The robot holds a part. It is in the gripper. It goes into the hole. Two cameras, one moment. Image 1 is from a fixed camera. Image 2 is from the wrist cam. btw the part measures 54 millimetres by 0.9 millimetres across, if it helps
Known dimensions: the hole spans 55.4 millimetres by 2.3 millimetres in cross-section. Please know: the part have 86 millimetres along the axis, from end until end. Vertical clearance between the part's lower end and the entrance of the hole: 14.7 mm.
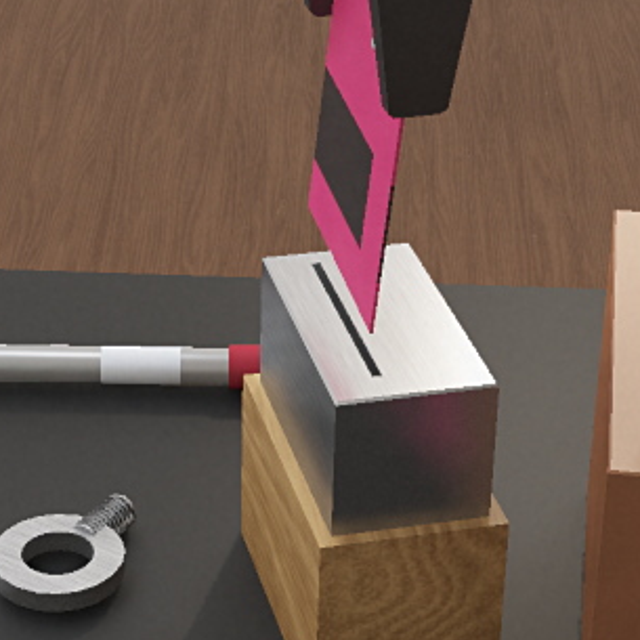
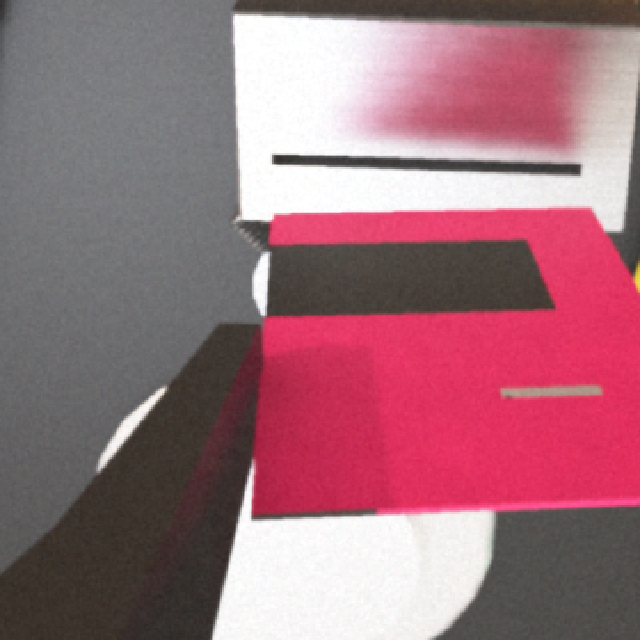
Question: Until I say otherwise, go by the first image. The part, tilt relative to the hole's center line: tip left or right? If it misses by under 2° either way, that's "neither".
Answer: Left
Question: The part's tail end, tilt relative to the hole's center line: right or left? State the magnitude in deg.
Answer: Right, 5°
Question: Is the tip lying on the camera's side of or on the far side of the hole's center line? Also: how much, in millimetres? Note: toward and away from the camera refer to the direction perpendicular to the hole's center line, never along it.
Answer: Camera's side, 2.1 mm
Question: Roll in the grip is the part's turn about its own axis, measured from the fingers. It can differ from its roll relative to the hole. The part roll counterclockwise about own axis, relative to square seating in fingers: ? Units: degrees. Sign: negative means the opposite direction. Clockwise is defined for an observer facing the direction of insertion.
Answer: 0
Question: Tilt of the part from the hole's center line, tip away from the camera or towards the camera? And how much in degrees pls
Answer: Away, 5°
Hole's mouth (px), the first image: x=345, y=317
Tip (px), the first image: x=339, y=267
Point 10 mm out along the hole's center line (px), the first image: x=346, y=281
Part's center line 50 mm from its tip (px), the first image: x=363, y=84
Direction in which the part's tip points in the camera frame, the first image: [-0.09, 0.84, 0.53]
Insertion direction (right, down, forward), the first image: [-0.01, 0.89, 0.46]
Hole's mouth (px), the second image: x=427, y=164
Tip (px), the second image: x=433, y=211
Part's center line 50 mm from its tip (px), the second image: x=468, y=349
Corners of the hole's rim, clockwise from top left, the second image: x=271, y=153, x=581, y=164, x=580, y=176, x=272, y=165
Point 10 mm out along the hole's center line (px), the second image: x=426, y=187
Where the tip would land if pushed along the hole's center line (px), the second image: x=434, y=177
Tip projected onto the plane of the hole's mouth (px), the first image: x=337, y=321
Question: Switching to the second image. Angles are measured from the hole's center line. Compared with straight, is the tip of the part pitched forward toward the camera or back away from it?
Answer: The tip is pitched back away from the camera.
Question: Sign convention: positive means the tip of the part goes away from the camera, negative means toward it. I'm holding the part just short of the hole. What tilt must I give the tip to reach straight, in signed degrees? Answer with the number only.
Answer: -3
